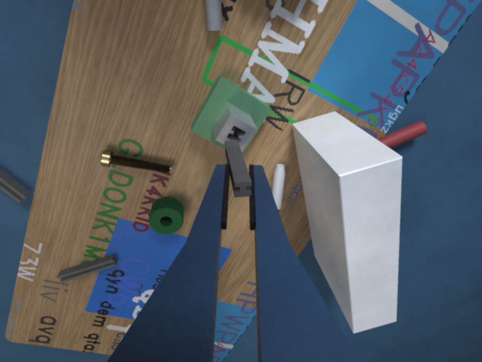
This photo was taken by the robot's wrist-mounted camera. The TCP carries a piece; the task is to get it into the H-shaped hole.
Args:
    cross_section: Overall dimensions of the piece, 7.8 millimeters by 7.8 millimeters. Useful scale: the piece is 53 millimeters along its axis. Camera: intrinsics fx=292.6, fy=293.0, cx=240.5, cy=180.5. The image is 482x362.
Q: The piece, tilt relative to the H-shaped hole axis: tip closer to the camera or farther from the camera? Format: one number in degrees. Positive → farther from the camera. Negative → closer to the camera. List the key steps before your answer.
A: If it were straight, the piece would be seen about 23° from end-on
It's seen about 23° from end-on
Its rear end leans 23 - 23 = 0°
=> 0

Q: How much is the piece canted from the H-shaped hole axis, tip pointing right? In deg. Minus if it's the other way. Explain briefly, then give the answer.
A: Tip at [231, 146]
50 mm back along its center line: [242, 186]
If it were straight, that would be at [242, 186]
The difference has a component of 0.0 px right
At about 2.13 px/mm, that's 0.0 / 2.13 = 0.0 mm
Its rear end leans asin(0.0 / 50) = 0° that way
=> 0

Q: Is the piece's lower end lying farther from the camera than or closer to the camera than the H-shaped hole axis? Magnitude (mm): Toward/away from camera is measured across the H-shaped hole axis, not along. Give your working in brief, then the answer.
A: Tip at [231, 146], H-shaped hole at [236, 134]
Gap along the axis ≈ 4.4 mm
Pushed straight in, it lands at [230, 143]
Its miss has a component of 6.7 px farther from the camera
Scale that way ≈ 1.5 px/mm
Offset = 6.7 / 1.5 = 4.5 mm
=> 4.5 mm farther

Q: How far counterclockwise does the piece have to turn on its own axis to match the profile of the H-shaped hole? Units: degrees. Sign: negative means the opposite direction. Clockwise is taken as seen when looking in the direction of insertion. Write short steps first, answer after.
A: Across its tip, its midline runs from [224, 146] to [237, 146]
Matched to the H-shaped hole, that would run from [225, 143] to [236, 149]
So it's rolled about 32° counterclockwise
=> -32

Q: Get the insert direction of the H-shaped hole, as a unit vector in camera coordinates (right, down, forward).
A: [-0.13, -0.48, 0.87]

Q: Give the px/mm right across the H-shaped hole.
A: 1.6

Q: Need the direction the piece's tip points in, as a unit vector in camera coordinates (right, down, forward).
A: [-0.13, -0.48, 0.87]

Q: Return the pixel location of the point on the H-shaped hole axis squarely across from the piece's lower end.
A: [237, 137]

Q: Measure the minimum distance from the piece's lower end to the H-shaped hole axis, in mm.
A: 6.8
